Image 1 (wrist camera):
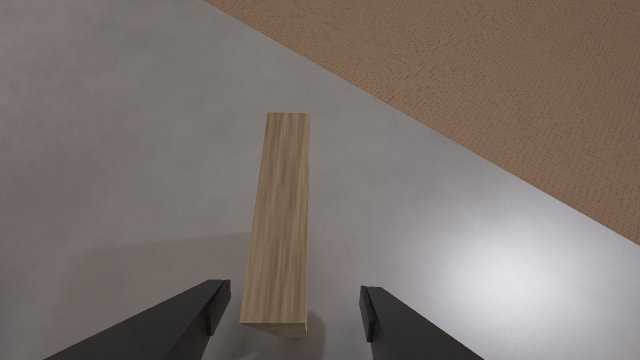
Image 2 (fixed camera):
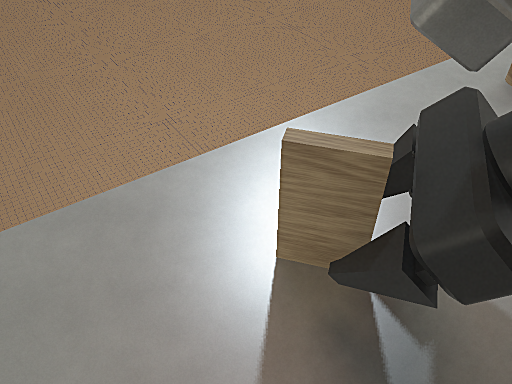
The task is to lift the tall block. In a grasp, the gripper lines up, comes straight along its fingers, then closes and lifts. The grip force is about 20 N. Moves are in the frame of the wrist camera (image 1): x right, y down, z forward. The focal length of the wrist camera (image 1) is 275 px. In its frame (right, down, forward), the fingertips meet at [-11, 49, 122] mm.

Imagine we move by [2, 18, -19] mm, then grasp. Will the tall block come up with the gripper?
No.
